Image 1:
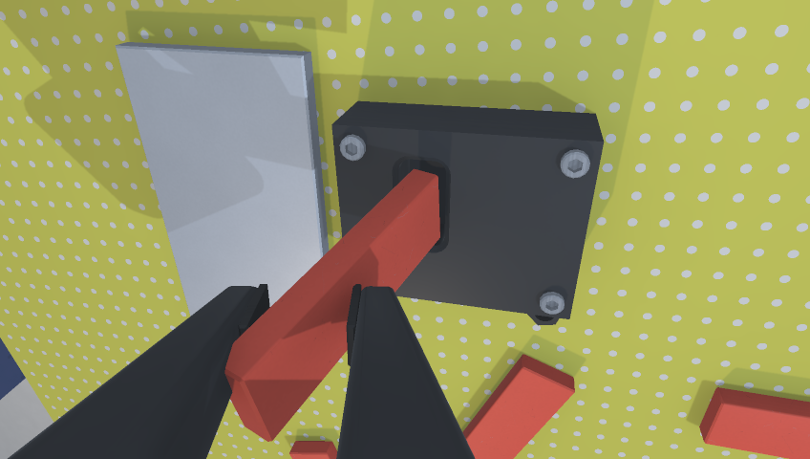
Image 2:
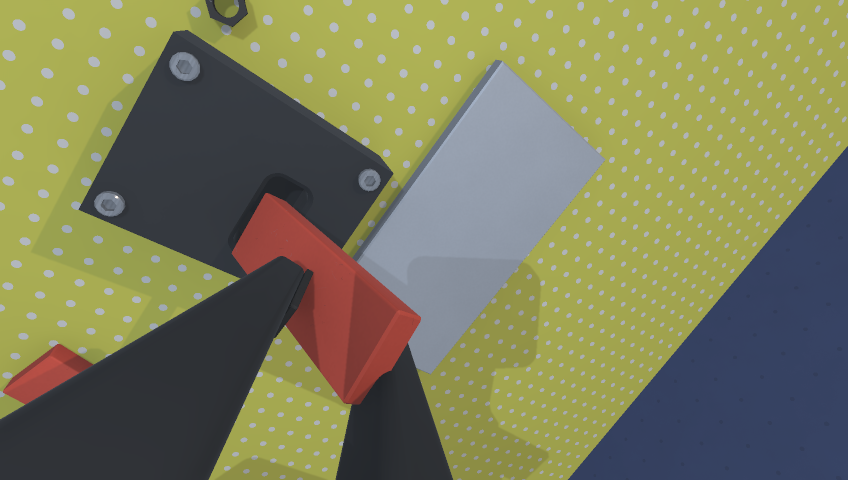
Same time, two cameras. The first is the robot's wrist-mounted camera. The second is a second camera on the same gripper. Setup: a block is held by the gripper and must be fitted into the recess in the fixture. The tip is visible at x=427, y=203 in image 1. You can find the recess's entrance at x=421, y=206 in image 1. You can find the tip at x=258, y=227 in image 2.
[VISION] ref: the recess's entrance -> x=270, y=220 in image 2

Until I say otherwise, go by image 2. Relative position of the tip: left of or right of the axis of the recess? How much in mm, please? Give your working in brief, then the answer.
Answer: Tip at x=258, y=227, recess at x=270, y=220
Gap along the axis ≈ 2.7 mm
Pushed straight in, it lands at x=259, y=223
Its miss has a component of 11.8 px left
Scale that way ≈ 3.64 px/mm
Offset = 11.8 / 3.64 = 3.2 mm
=> left, 3.2 mm
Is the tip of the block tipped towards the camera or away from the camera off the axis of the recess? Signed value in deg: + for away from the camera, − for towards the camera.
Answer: 0
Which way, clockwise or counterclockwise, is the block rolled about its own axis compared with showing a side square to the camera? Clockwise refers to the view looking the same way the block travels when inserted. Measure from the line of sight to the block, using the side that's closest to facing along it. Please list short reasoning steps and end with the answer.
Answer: Across its tip, its midline runs from x=242, y=255 to x=275, y=198
Square to the camera, that would run from x=232, y=249 to x=284, y=205
So it's rolled about 23° counterclockwise
=> counterclockwise
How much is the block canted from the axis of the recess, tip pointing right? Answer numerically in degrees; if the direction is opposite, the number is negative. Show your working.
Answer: Tip at x=258, y=227
50 mm back along its center line: x=344, y=318
If it were straight, that would be at x=252, y=330
The difference has a component of 92.6 px right
At about 5.18 px/mm, that's 92.6 / 5.18 = 17.9 mm
Its rear end leans asin(17.9 / 50) = 21° that way, so its tip points left
=> -21
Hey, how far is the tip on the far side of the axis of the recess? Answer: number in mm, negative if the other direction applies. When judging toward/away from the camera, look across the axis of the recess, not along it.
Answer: 1.2
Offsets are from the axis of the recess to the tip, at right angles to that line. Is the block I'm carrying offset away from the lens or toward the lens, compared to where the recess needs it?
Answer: It's offset away from the lens.
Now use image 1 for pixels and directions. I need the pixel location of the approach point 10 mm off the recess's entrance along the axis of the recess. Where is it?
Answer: x=412, y=225
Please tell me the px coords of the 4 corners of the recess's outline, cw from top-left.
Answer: x=397, y=160, x=445, y=164, x=443, y=249, x=399, y=244
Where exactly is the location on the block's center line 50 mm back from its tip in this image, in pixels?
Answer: x=300, y=343
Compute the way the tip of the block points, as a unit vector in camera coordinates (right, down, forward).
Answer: [0.52, -0.57, 0.63]
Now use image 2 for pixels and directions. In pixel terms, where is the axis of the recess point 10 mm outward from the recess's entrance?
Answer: x=270, y=234
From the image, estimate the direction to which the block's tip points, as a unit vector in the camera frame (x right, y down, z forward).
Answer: [-0.60, -0.40, 0.69]
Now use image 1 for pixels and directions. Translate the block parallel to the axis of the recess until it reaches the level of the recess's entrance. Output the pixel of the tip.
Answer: x=429, y=199
